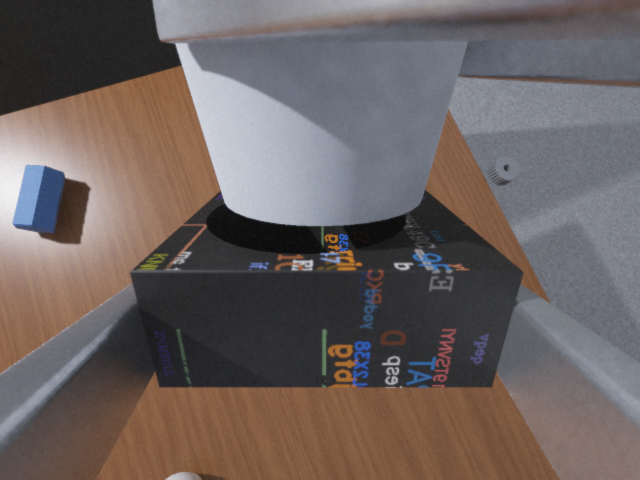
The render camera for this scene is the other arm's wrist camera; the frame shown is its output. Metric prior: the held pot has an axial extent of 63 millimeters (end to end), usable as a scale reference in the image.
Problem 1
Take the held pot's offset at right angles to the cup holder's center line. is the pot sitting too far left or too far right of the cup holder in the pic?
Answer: too far right
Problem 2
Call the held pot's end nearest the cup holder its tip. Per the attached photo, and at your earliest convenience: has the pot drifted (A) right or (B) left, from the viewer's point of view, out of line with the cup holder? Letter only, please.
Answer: A
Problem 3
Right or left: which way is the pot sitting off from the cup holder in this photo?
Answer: right
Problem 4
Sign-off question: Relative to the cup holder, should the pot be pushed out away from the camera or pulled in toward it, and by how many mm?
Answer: Out away from the camera, 4 mm
